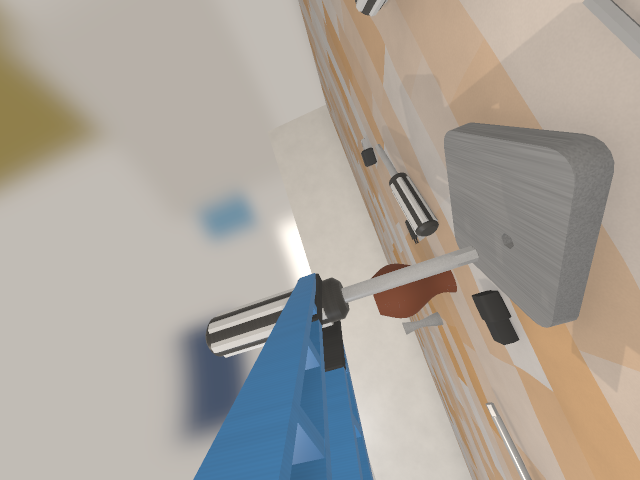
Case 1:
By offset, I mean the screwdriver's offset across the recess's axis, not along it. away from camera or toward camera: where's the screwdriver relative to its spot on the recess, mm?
toward camera, 3.4 mm

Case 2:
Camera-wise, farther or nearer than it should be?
Nearer
